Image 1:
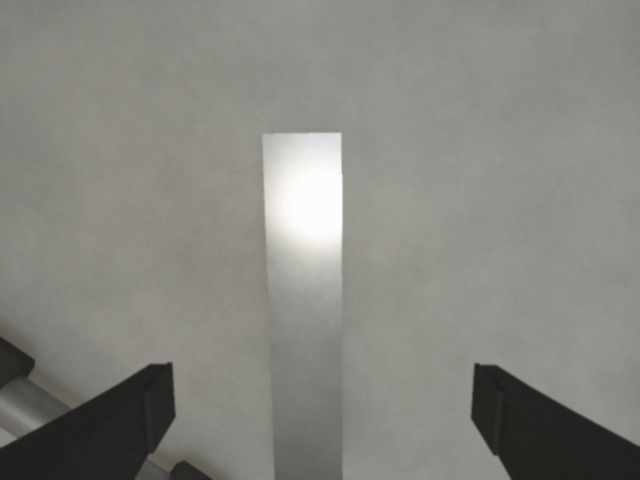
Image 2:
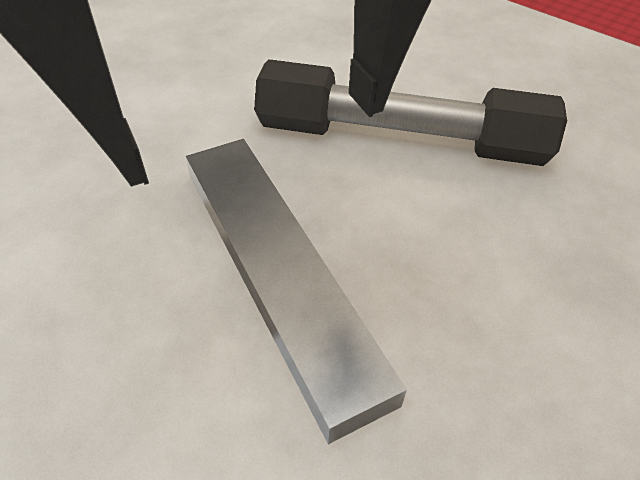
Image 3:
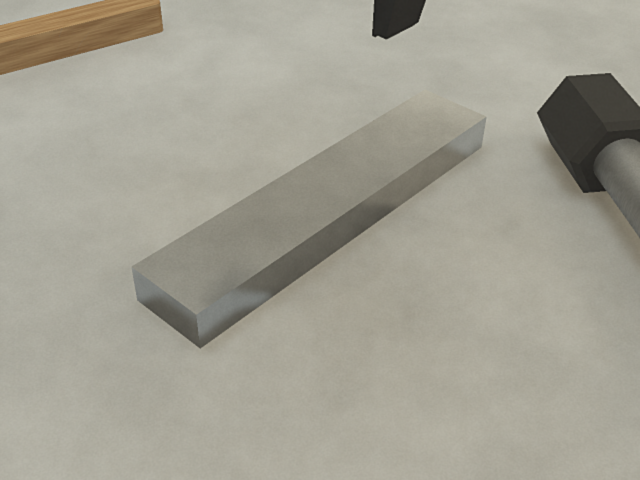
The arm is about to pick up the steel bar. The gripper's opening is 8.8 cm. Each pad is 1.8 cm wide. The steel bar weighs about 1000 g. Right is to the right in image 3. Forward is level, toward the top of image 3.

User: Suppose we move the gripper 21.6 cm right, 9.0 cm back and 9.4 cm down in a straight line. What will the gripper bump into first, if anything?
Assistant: The dumbbell
